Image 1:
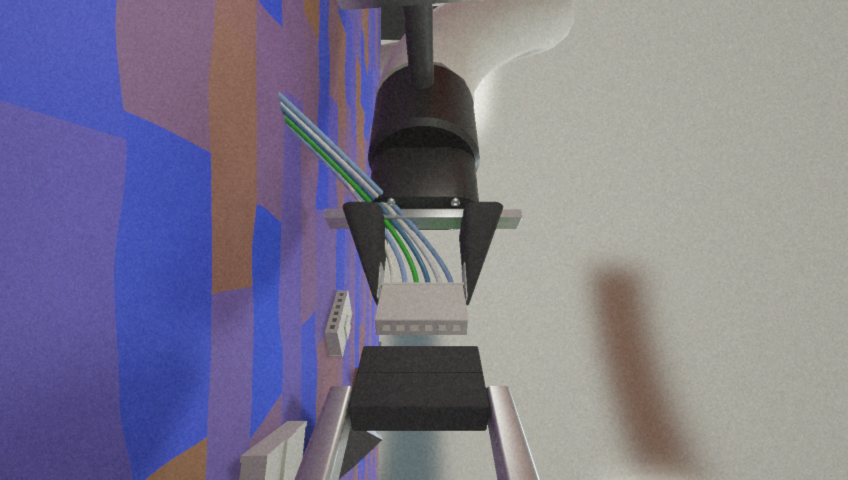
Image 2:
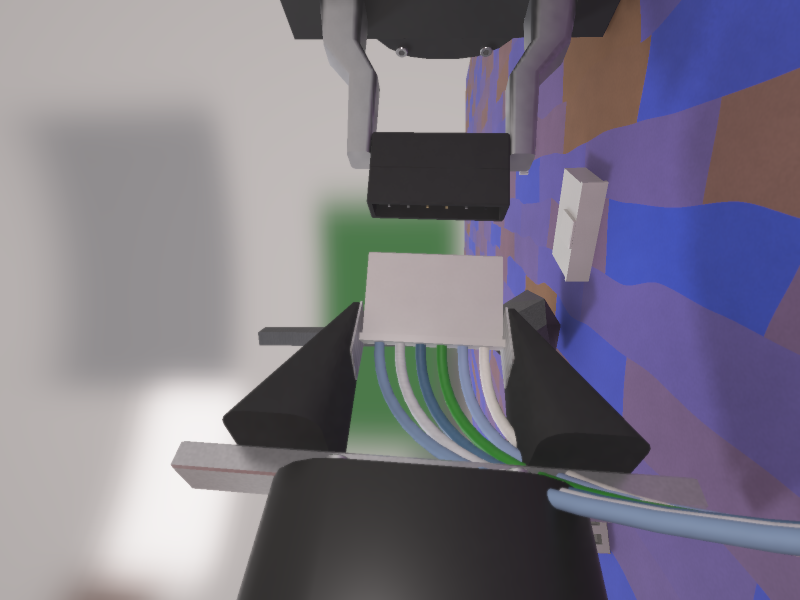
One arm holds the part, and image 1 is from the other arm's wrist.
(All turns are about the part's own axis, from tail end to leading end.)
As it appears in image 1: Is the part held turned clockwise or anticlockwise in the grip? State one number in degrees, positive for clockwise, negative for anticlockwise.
0

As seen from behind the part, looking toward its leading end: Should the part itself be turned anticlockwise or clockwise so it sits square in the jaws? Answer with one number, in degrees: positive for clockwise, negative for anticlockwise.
0

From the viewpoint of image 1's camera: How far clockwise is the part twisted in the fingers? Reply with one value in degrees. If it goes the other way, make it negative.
0
